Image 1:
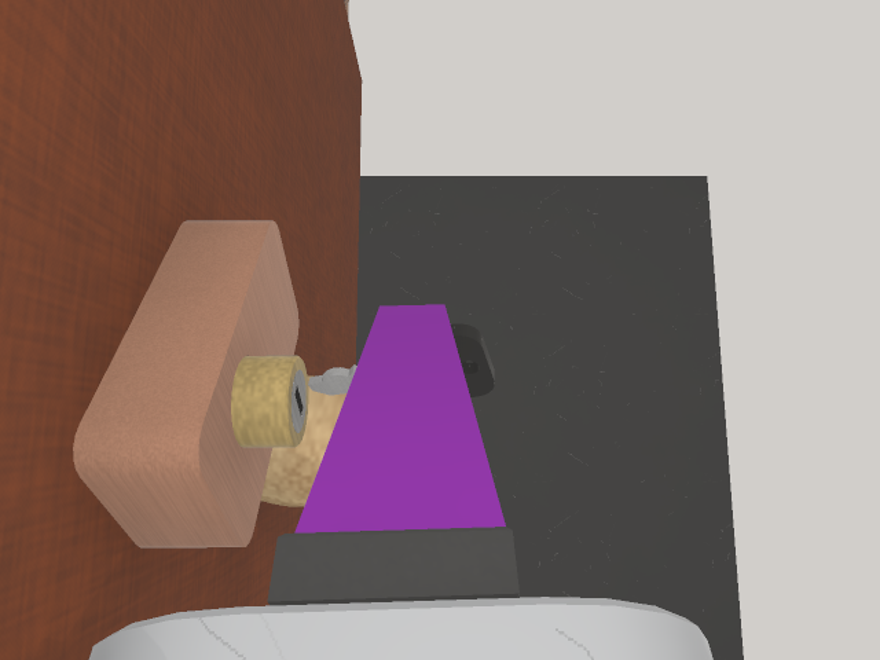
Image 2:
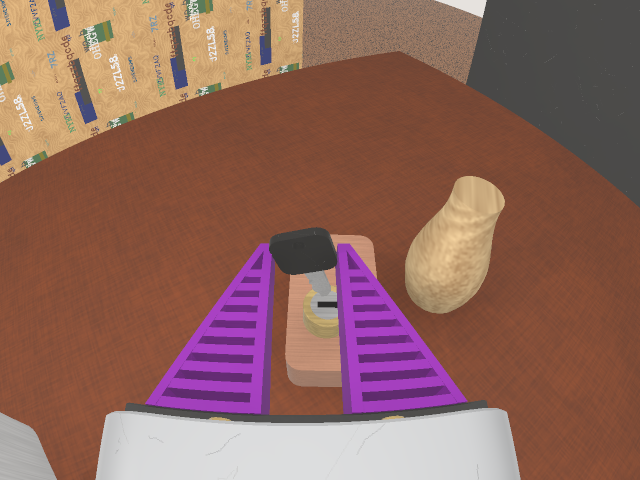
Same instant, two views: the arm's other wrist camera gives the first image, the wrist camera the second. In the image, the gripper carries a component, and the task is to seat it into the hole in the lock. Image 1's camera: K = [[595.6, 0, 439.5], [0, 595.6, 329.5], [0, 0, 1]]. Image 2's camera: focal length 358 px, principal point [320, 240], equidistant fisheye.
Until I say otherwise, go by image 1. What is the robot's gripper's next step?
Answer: Swing the component's tail end 7 deg toward the bottom of the picture and 15 deg to the far side, pivoting on its tip. Shift the component 3.5 mm toward the bottom of the picture and 1.0 mm to the near side. Then push it straight in.
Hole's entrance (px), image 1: [298, 401]
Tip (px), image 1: [311, 384]
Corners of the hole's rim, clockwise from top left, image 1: [296, 384], [303, 407], [301, 417], [294, 394]
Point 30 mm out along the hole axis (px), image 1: [445, 401]
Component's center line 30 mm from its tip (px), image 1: [451, 364]
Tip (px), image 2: [323, 294]
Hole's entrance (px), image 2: [327, 304]
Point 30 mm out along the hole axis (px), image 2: [332, 255]
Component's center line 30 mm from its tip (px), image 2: [302, 248]
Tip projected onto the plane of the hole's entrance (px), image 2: [323, 297]
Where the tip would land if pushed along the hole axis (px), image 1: [300, 384]

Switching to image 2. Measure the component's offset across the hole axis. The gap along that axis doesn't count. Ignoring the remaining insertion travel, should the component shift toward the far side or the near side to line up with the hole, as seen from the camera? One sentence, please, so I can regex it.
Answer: It should shift toward the near side.

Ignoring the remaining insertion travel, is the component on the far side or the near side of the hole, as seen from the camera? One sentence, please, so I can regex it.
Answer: It is on the far side.

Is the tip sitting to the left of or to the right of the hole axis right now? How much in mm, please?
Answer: Left, 1.7 mm
